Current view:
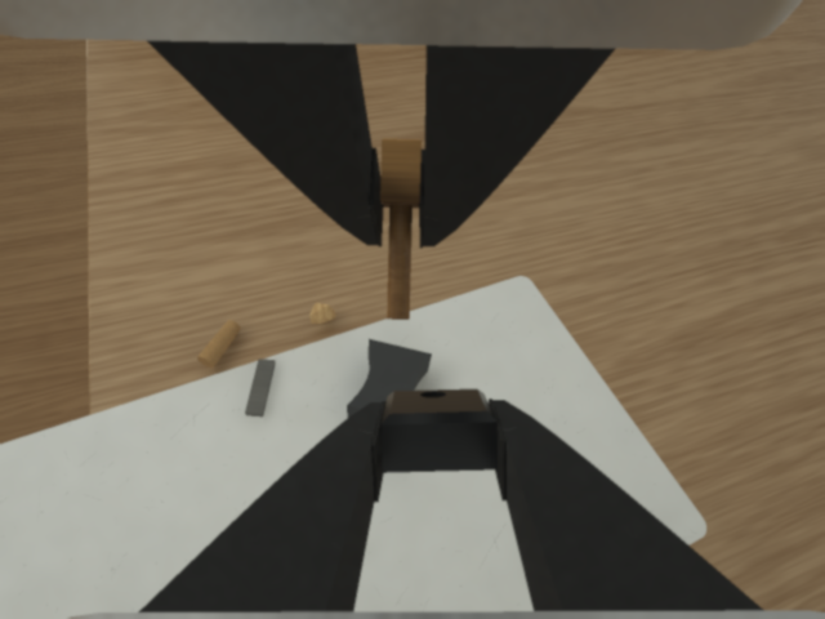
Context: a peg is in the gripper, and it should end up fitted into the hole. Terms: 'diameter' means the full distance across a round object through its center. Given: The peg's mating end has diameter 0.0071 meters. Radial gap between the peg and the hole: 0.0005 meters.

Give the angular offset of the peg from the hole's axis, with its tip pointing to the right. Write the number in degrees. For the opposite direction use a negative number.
-3

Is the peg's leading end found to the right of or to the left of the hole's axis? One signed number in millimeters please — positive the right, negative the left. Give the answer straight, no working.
-10.1

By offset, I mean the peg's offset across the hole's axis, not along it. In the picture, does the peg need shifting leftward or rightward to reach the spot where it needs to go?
It needs shifting rightward.

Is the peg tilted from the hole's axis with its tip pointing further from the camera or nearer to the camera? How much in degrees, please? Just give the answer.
Nearer, 2°

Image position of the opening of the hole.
[433, 394]

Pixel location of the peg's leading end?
[398, 318]

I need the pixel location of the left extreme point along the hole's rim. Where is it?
[420, 394]

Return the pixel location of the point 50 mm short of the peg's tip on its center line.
[402, 155]

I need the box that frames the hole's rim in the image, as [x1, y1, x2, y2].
[420, 391, 446, 398]

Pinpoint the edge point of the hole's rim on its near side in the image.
[433, 398]

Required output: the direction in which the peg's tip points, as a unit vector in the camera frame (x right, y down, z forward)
[-0.03, 1.00, 0.07]

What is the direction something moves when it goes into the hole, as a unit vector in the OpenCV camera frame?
[0.03, 0.99, 0.10]

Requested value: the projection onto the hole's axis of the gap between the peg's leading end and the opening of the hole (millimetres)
23.9 mm

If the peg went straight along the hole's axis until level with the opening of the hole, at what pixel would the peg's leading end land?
[401, 393]

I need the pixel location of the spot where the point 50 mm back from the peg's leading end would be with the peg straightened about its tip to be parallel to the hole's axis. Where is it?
[392, 154]
